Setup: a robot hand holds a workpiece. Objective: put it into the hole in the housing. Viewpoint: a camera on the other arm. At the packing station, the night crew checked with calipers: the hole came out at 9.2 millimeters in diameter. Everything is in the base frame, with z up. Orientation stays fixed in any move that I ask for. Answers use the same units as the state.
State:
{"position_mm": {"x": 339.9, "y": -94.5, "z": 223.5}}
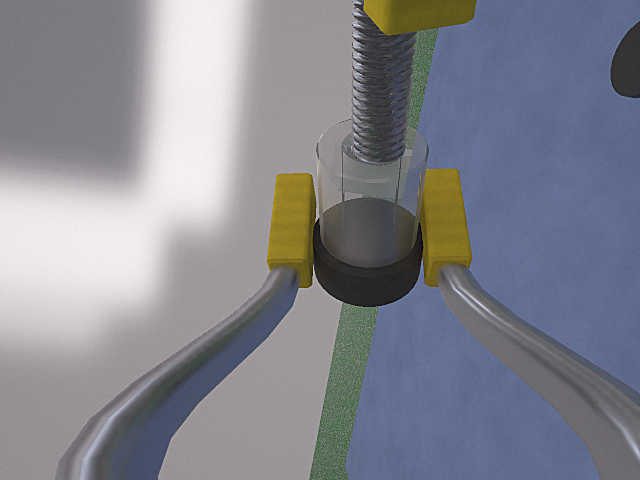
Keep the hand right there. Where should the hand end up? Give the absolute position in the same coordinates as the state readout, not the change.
{"x": 339.9, "y": -94.5, "z": 223.5}
